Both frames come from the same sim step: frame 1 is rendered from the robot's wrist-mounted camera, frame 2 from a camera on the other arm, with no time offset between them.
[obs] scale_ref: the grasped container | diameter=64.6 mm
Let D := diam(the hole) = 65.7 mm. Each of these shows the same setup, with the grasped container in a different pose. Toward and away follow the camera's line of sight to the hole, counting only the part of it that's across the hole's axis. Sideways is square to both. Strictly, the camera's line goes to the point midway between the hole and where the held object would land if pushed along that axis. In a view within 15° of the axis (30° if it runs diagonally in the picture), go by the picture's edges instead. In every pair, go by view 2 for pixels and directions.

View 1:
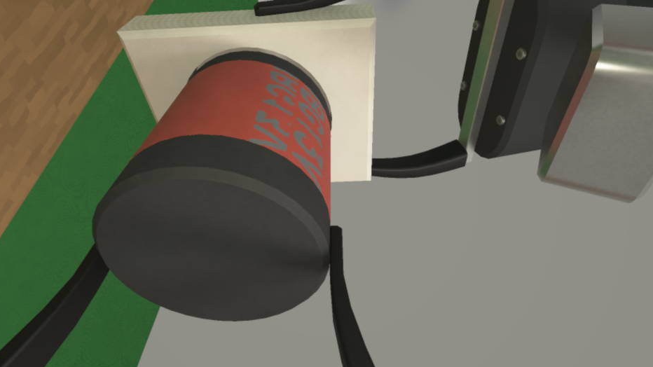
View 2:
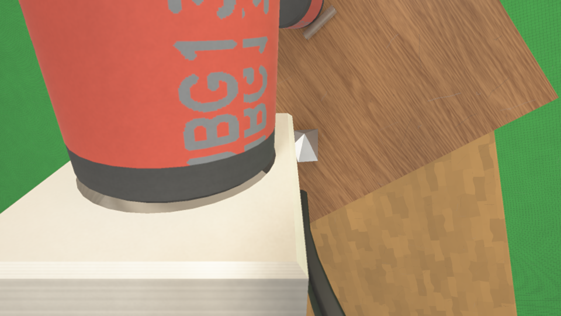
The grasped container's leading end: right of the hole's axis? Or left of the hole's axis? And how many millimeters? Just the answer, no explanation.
left, 0.1 mm
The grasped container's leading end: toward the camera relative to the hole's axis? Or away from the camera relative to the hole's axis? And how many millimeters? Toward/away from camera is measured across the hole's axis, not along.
0.0 mm
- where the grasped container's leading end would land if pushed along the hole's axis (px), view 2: (183, 155)

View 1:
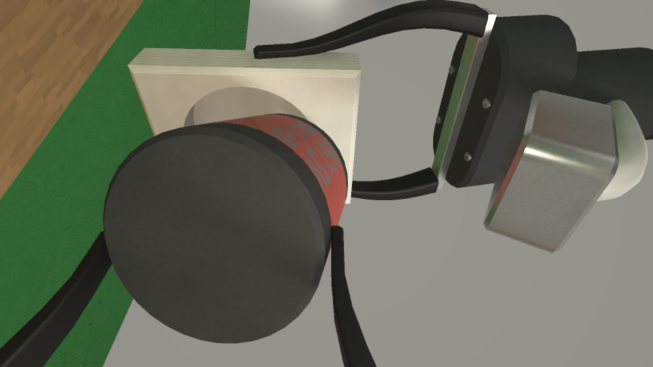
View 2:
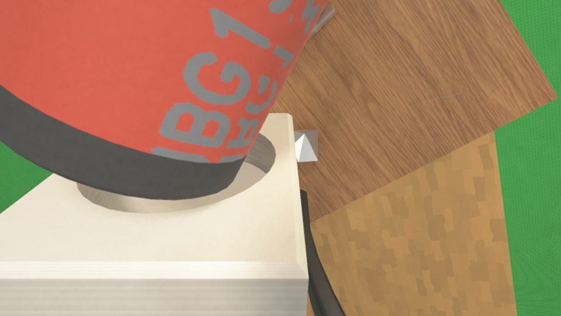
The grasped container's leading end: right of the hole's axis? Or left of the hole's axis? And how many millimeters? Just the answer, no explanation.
left, 14.3 mm
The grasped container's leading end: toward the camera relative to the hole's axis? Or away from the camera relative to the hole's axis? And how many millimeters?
toward, 11.0 mm
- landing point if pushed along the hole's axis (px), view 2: (141, 178)

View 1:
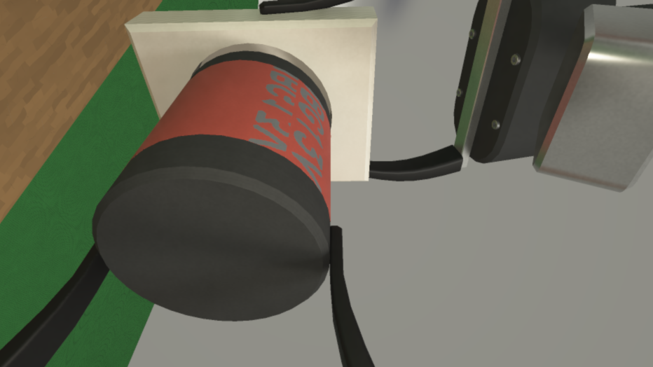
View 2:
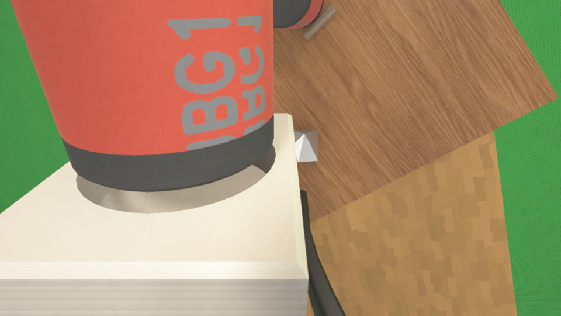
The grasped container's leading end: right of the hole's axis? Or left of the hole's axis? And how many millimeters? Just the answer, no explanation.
0.0 mm
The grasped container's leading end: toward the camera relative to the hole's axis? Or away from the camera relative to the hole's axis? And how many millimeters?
0.0 mm
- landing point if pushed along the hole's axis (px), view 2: (183, 155)
